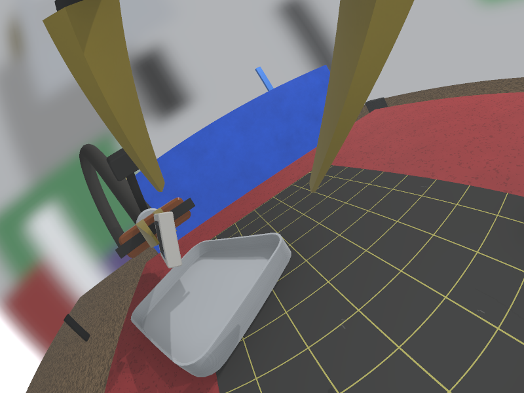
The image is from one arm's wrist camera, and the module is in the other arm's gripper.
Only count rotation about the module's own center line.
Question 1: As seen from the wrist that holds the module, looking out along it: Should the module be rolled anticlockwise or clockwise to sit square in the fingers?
Clockwise
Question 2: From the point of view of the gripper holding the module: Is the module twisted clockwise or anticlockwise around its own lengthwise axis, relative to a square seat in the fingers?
Anticlockwise
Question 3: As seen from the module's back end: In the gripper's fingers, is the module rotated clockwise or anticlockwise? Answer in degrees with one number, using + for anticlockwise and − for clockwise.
25
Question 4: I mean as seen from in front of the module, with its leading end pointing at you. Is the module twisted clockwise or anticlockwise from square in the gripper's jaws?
Clockwise
